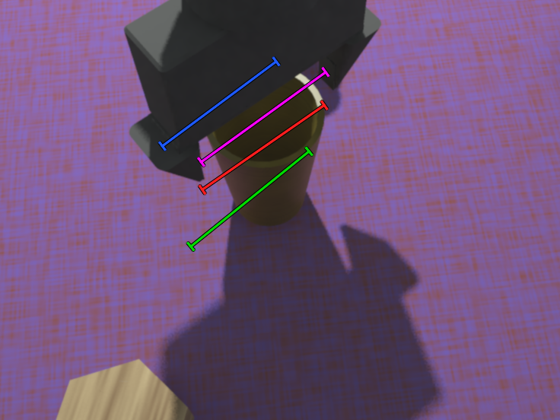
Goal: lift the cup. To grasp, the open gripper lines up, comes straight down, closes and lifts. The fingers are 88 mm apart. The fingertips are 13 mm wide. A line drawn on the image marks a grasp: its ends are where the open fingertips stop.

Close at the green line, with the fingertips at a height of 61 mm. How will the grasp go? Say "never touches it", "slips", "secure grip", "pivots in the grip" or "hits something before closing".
hits something before closing
